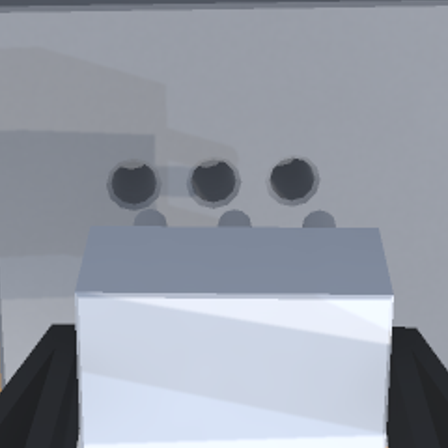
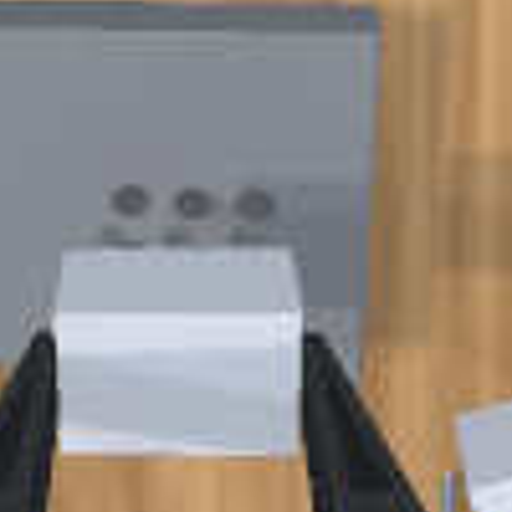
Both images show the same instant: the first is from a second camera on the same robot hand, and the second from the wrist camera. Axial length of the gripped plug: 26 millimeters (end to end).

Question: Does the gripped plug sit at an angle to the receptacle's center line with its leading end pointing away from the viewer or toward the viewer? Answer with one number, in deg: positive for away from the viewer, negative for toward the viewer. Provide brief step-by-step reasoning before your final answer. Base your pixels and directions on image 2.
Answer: If it were straight, the gripped plug would be seen about 30° from end-on
It's seen about 29° from end-on
Its tail end leans 30 - 29 = 1° toward the viewer, so its leading end points away from the viewer
Answer: 1

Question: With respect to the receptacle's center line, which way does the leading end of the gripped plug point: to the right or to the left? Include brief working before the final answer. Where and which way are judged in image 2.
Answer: Leading end at (177, 267)
20 mm back along its center line: (178, 358)
If it were straight, that would be at (161, 359)
The difference has a component of 16.7 px to the right
At about 9.39 px/mm, that's 16.7 / 9.39 = 1.8 mm
Its tail end leans asin(1.8 / 20) = 5° that way, so its leading end points to the left
Answer: Left

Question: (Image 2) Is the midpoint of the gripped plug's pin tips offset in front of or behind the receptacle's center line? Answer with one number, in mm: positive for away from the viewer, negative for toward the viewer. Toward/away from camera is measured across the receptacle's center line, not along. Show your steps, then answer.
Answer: Image 2: leading end at (177, 267), receptacle at (193, 234)
Image 1: leading end at (234, 263), receptacle at (213, 219)
Let g be the gap along the axis, d the offset away from image 2's camera, and s the offset to the right in image 2
s ≈ -1.3 mm
In image 2 it looks 4.3 mm out along the axis: 0.47 g + 0.88 d + 0.01 s = 4.3
In image 1 it looks 4.5 mm out along the axis: 0.37 g - 0.87 d - 0.32 s = 4.5
Solving: g = 10.0 mm, d = -0.4 mm
Answer: -0.4

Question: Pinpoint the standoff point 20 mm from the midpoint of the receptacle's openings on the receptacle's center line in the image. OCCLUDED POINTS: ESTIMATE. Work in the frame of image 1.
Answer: (230, 301)

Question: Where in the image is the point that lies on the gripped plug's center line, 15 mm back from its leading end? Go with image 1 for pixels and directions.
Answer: (233, 333)

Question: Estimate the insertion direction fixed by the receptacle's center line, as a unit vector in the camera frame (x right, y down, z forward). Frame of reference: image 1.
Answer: [-0.08, -0.39, 0.92]

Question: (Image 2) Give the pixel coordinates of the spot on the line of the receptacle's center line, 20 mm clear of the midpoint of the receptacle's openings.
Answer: (180, 316)

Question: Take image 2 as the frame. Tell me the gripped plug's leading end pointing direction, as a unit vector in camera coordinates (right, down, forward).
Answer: [0.05, -0.36, 0.93]

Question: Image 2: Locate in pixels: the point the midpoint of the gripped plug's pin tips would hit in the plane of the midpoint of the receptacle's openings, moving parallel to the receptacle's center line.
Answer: (184, 229)

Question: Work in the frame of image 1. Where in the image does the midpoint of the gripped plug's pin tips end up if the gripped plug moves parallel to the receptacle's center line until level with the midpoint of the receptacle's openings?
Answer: (225, 225)

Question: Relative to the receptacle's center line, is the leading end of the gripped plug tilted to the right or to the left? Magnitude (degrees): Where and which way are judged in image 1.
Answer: 5° right
